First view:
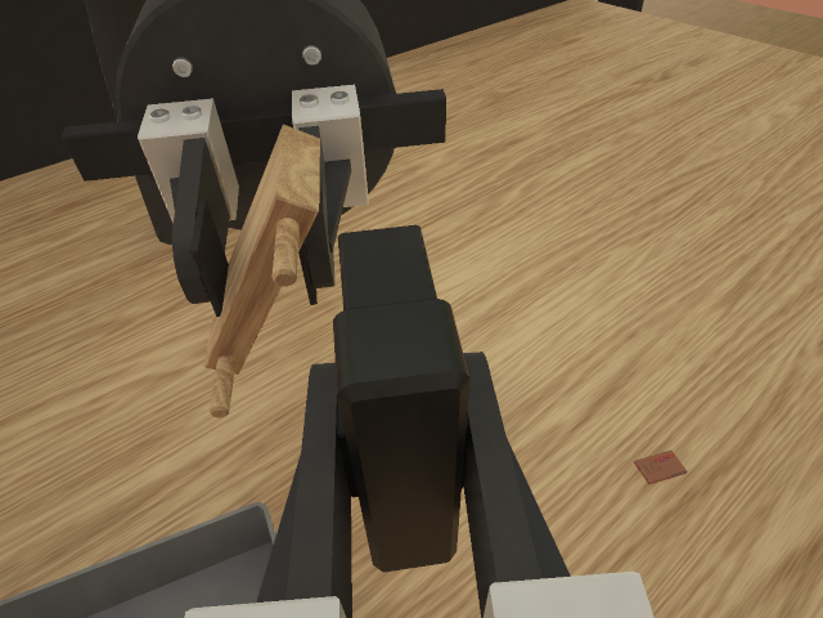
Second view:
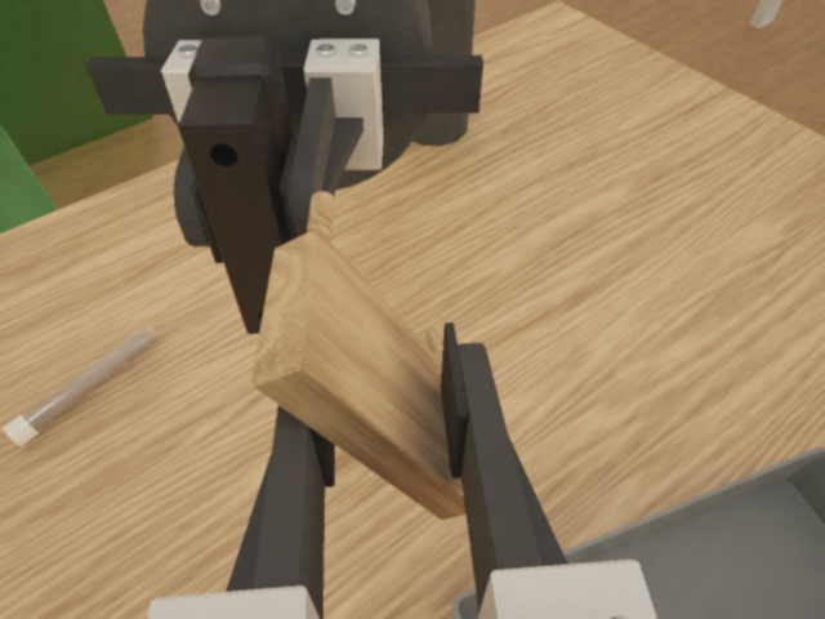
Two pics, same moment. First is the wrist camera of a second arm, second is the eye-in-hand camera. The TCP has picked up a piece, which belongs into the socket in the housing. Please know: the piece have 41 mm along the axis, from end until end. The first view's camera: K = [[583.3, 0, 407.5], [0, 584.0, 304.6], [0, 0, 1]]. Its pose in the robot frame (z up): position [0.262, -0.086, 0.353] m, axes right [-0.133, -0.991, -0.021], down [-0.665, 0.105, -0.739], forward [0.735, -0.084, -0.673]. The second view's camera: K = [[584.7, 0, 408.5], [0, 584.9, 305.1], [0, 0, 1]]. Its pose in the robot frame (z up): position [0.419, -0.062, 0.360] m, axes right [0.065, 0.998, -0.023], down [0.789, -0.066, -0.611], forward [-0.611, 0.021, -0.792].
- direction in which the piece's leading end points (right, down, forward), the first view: [0.10, 0.72, -0.69]
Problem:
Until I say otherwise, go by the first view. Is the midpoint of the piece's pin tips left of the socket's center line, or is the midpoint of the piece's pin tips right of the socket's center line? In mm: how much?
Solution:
26.2 mm left
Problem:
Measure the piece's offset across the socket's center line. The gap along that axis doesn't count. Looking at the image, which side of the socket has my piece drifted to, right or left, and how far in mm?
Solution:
Left, 26.2 mm
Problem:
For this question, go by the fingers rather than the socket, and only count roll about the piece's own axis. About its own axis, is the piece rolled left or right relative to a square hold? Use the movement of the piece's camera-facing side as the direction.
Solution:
right
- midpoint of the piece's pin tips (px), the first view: [247, 354]
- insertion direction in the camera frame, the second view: [-0.06, -0.74, 0.67]
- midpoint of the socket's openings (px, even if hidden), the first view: [389, 344]
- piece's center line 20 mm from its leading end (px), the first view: [256, 282]
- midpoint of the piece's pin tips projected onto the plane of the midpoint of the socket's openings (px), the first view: [246, 375]
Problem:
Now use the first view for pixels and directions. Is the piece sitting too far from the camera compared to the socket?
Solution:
Yes
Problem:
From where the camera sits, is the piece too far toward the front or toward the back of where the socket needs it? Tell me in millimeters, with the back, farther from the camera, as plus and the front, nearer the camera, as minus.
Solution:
+7.1 mm
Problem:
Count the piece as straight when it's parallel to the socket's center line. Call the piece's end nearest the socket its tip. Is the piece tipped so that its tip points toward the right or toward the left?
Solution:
Its tip points toward the left.
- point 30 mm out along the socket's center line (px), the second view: [227, 369]
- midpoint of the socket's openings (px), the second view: [249, 247]
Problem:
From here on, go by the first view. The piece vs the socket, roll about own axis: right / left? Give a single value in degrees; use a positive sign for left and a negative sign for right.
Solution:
-29
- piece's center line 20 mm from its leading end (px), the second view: [385, 351]
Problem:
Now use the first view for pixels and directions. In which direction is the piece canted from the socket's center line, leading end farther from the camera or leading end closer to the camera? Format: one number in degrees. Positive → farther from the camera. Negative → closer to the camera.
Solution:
0
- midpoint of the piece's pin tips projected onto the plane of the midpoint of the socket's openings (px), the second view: [385, 254]
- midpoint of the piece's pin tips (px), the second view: [385, 271]
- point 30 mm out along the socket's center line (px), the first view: [373, 239]
